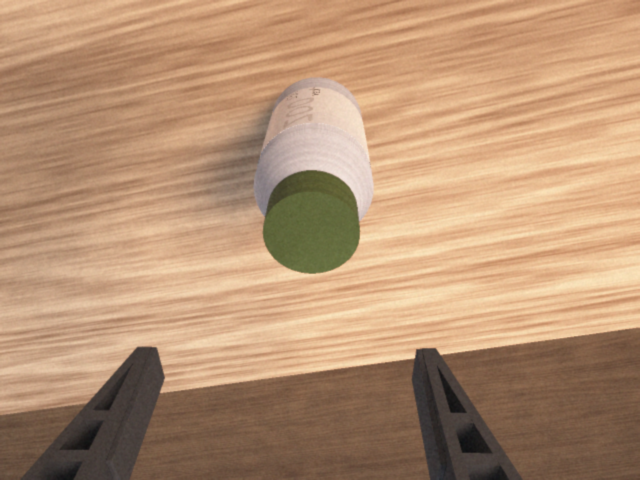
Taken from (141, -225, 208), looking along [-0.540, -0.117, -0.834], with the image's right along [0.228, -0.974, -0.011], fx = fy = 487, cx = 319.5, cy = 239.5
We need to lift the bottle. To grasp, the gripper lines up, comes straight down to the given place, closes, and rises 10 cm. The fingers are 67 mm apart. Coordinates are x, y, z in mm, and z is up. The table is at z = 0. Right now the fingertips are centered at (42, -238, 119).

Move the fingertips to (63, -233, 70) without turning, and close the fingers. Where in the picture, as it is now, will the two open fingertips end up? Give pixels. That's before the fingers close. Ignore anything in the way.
(190, 203) and (397, 204)

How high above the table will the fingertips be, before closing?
70 mm

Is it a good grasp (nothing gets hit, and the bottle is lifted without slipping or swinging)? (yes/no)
yes
